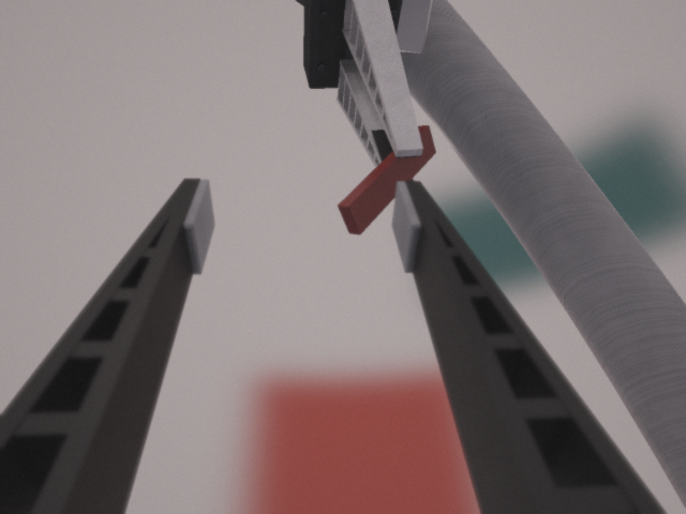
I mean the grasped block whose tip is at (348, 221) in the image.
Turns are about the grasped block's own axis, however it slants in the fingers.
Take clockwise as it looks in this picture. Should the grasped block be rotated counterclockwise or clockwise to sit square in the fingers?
Clockwise
